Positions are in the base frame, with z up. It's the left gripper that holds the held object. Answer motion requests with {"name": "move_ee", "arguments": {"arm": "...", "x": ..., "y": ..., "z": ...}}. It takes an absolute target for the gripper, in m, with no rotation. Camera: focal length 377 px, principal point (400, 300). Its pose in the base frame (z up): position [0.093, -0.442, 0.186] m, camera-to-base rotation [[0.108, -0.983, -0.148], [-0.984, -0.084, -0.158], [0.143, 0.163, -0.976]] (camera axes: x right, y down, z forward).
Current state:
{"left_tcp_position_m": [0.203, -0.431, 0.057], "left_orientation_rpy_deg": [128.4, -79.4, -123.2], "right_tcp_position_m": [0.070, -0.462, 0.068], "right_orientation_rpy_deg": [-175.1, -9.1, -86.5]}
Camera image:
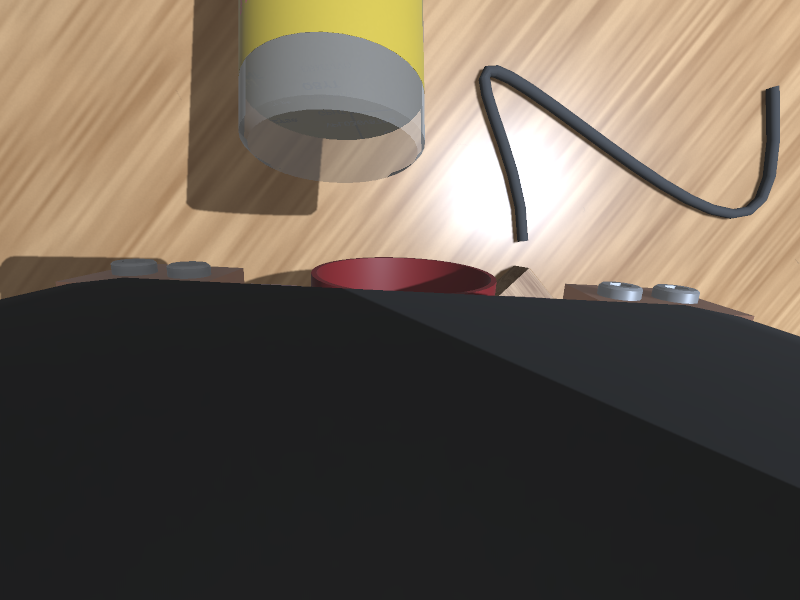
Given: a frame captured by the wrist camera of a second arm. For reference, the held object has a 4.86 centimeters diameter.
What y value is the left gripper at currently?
-0.431 m
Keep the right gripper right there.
{"name": "move_ee", "arguments": {"arm": "right", "x": 0.070, "y": -0.462, "z": 0.068}}
